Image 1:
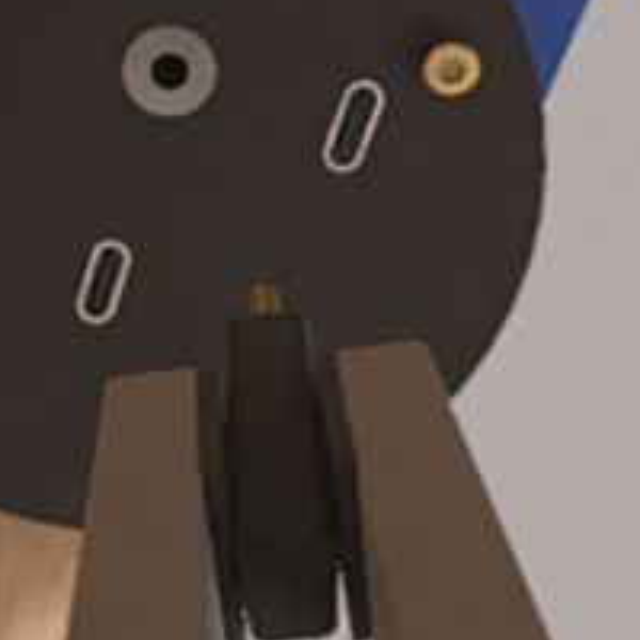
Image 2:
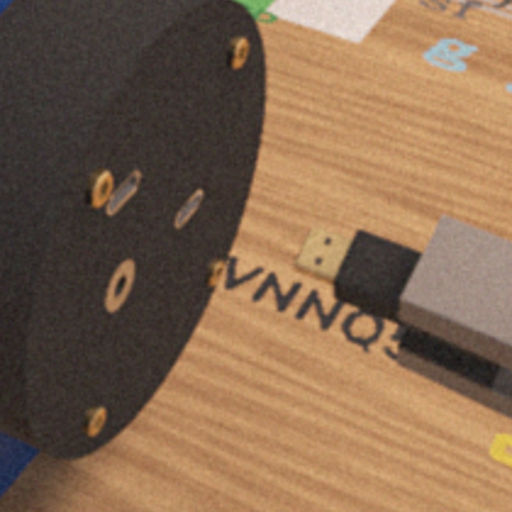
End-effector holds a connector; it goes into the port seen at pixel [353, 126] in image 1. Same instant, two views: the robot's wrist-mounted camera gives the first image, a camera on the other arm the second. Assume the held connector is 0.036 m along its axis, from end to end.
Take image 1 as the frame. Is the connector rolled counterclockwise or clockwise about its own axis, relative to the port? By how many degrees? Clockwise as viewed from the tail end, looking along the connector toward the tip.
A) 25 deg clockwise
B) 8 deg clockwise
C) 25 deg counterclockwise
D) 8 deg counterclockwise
C
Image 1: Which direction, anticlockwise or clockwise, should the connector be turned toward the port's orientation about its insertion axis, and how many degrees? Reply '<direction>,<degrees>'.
clockwise,25
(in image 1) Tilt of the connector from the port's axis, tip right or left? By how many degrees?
right, 1 deg
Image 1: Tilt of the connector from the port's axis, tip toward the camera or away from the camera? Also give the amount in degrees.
toward, 1 deg
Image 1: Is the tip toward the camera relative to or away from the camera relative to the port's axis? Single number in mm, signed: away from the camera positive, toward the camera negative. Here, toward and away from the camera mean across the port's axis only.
6.3
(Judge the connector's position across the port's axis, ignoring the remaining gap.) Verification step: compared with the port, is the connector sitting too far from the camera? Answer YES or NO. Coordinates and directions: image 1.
YES
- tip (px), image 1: (266, 324)
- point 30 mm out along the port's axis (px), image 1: (388, 257)
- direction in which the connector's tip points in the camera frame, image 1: [-0.02, -0.52, 0.85]
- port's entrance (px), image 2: (123, 192)
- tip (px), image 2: (303, 247)
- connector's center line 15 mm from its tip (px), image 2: (394, 282)
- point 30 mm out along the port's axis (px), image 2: (305, 263)
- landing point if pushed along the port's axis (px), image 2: (156, 190)
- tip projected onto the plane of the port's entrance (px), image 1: (254, 205)
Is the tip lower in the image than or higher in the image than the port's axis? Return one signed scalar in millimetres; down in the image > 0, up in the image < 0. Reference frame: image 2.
-2.1
